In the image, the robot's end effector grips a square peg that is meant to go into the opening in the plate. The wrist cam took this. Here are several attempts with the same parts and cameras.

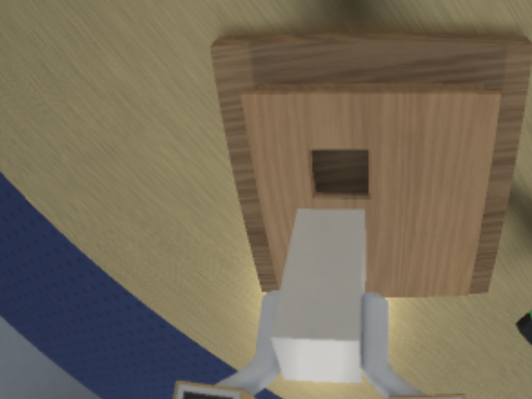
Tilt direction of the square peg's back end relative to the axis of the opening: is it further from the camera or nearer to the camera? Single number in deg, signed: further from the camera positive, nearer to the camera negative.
0

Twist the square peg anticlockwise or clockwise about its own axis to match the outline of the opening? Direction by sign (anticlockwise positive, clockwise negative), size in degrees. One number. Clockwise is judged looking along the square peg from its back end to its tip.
0

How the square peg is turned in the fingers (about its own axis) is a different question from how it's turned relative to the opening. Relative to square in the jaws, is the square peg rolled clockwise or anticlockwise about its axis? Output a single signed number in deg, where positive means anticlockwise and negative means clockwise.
0

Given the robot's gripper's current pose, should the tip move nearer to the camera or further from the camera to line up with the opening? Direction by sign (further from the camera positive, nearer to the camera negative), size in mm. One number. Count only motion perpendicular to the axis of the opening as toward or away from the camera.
0.0

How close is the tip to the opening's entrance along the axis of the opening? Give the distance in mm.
29.9 mm

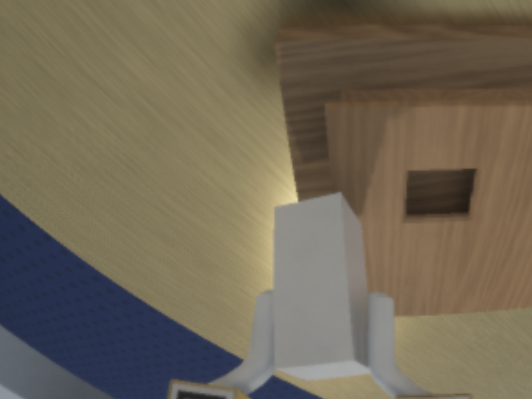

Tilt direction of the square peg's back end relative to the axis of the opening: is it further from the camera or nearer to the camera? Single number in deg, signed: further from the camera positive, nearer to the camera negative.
14

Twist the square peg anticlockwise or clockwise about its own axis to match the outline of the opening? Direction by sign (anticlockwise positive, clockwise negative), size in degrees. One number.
-15

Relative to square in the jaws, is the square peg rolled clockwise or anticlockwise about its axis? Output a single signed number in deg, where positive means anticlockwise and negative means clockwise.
14

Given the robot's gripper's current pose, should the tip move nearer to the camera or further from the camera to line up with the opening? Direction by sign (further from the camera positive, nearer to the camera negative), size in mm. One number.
-1.4

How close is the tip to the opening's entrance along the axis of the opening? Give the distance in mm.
4.1 mm
